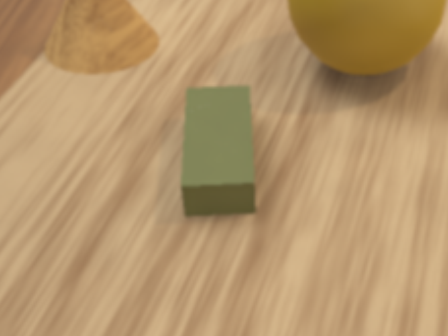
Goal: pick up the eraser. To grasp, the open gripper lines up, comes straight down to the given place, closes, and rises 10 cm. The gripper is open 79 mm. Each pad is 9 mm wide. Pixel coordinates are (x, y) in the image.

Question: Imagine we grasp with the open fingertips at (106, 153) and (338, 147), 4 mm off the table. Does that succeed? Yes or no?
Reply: Yes
